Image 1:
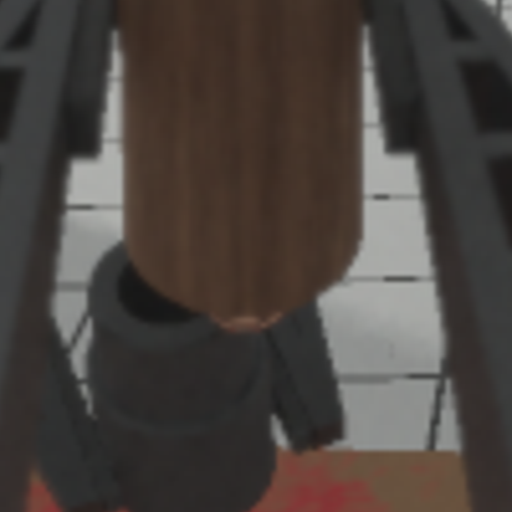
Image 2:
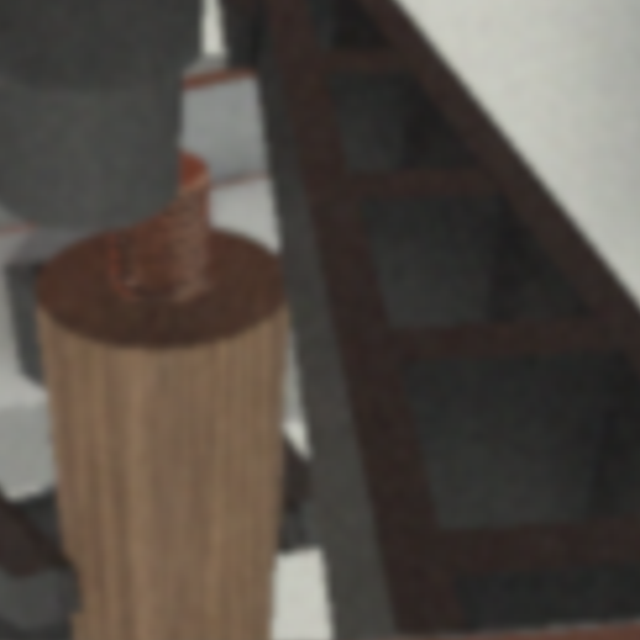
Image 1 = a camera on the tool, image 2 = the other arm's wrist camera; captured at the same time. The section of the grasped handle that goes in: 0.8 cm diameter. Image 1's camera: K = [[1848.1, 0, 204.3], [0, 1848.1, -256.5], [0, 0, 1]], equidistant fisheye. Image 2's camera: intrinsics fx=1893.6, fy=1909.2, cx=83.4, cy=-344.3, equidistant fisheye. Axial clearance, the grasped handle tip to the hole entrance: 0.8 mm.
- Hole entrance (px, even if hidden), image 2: [83, 186]
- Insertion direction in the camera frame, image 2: [0.00, -0.98, -0.21]
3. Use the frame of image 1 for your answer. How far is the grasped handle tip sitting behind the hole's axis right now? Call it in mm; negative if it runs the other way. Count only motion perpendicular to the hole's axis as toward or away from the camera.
-3
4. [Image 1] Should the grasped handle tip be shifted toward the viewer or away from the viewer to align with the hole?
Away
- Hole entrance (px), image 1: [167, 285]
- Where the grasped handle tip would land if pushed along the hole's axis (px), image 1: [245, 303]
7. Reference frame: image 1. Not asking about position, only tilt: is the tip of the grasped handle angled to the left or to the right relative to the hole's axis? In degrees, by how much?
Left, 2 degrees
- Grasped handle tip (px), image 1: [245, 298]
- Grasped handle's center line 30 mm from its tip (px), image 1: [240, 52]
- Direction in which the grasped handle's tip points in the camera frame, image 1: [0.03, 0.82, 0.56]
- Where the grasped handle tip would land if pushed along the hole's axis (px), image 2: [159, 158]
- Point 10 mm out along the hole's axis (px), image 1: [158, 214]
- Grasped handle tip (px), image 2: [159, 168]
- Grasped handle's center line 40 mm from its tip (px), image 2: [171, 578]
